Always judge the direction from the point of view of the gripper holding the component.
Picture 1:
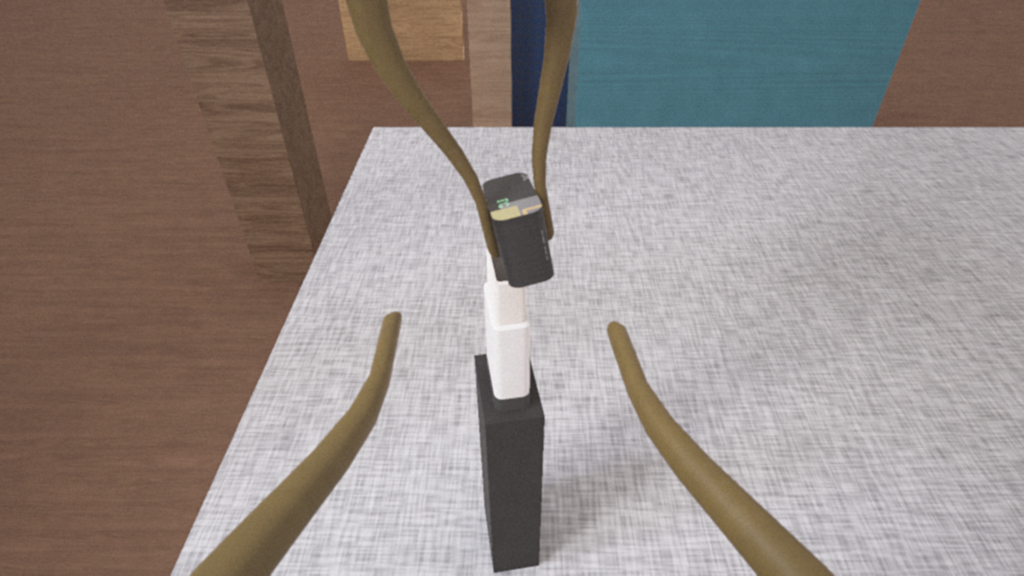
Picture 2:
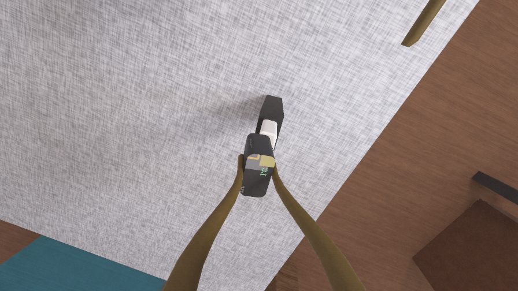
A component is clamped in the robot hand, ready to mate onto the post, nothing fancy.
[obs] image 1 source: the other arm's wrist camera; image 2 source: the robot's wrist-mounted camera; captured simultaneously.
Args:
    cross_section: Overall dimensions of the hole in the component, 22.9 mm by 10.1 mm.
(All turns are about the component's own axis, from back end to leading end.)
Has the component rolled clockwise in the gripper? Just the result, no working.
Yes
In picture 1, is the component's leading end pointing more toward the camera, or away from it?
Away
